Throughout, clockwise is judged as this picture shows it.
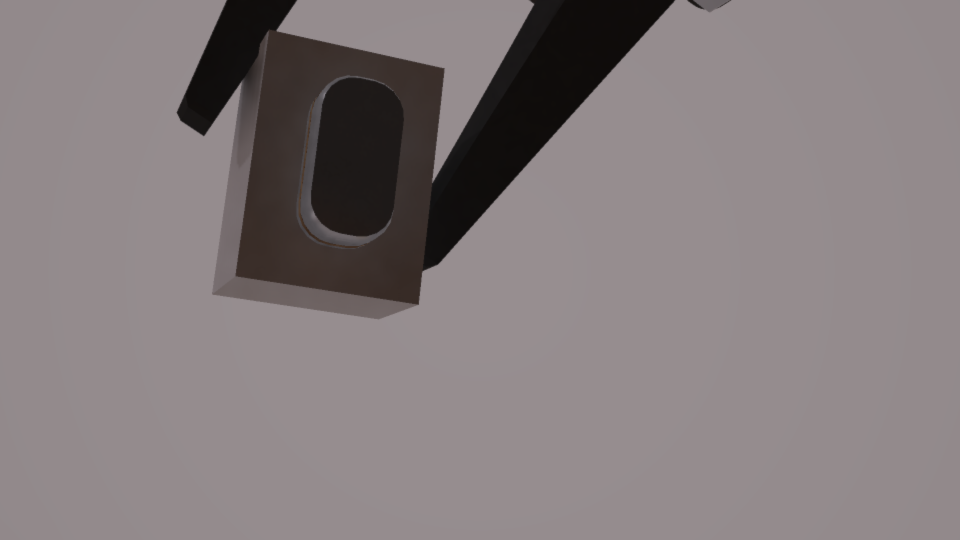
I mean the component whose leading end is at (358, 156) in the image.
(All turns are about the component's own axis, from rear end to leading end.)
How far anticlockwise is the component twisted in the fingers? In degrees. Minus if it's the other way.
24
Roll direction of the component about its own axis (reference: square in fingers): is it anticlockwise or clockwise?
Anticlockwise
